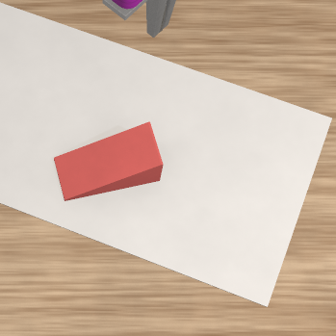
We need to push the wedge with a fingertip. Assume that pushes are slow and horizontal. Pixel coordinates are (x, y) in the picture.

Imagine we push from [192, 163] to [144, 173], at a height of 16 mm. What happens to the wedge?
It slides, and turns clockwise by about 20° (seen from above).

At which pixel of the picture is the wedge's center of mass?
[120, 161]

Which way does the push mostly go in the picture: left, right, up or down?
left
